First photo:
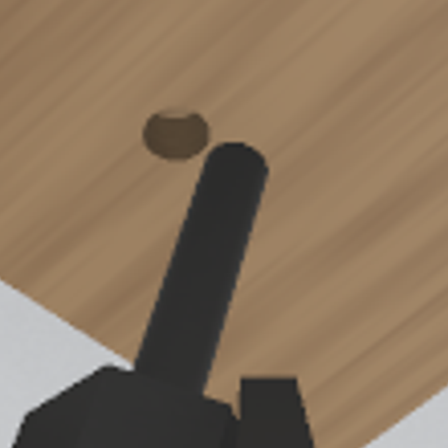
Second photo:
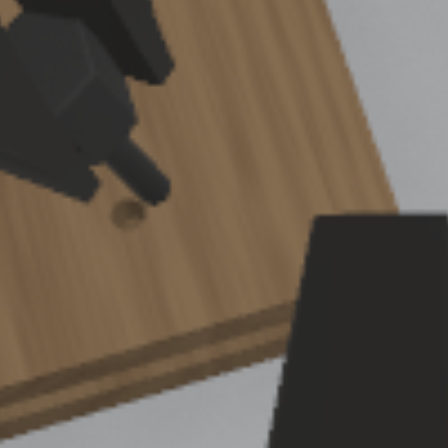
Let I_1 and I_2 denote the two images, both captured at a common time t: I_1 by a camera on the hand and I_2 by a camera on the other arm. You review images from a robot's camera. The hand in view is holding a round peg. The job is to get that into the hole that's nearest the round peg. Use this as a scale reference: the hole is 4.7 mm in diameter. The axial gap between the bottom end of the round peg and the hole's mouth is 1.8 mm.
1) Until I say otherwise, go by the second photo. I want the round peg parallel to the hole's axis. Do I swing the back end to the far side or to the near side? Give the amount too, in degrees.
Far side, 8 degrees
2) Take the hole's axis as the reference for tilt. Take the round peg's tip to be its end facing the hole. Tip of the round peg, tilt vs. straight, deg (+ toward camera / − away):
-8°
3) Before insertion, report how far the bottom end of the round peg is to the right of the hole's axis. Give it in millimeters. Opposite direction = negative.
4.1
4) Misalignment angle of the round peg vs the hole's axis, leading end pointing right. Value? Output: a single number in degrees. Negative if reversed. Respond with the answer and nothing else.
11
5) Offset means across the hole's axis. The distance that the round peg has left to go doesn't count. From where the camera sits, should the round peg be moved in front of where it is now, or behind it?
in front
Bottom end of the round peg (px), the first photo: (236, 168)
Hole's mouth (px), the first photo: (176, 134)
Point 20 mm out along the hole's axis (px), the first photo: (184, 332)
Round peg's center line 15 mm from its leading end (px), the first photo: (191, 307)
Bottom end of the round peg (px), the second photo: (154, 188)
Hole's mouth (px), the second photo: (128, 214)
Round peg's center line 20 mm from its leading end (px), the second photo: (104, 136)
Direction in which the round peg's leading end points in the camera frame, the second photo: [0.16, 0.24, 0.96]
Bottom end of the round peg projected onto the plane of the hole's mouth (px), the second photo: (156, 195)
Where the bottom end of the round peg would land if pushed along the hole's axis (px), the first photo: (235, 152)
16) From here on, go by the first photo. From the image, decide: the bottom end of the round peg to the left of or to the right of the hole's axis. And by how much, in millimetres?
Right, 4.0 mm
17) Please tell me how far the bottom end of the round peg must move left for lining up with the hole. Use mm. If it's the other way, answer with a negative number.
4.0
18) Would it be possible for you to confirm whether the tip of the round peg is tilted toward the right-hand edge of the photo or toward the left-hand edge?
It is tilted toward the right-hand edge.
